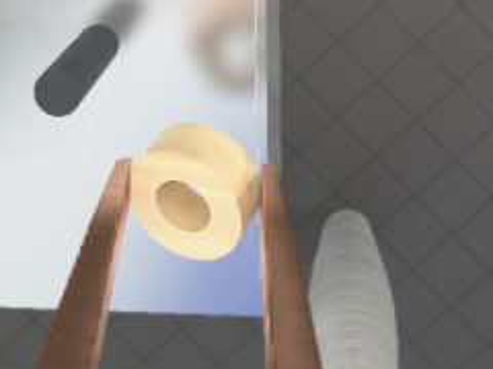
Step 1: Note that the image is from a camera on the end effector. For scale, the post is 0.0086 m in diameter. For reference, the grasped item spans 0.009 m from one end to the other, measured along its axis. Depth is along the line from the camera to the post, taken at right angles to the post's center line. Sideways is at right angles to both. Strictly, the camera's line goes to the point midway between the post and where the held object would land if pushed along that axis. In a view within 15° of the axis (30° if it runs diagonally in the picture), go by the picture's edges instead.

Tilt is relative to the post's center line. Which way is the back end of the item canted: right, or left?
It's canted left.
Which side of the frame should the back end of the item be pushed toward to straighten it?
Right
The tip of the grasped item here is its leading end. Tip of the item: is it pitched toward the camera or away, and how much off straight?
Toward, 21.5°
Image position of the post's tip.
(57, 93)
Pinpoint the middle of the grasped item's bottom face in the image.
(206, 174)
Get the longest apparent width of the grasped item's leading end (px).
123
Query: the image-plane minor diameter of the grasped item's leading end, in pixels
87
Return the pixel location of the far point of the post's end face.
(46, 113)
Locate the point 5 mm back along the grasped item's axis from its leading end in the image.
(192, 192)
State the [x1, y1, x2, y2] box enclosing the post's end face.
[33, 69, 81, 116]
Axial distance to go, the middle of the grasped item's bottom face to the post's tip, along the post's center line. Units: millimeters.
5.2 mm
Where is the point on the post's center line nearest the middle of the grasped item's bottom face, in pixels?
(48, 103)
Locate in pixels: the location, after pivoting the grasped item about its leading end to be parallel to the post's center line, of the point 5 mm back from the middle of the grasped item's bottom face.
(202, 187)
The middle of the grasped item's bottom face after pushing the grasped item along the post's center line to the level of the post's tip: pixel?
(209, 162)
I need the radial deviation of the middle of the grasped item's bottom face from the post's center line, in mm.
29.1
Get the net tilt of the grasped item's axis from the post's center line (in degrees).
23.6
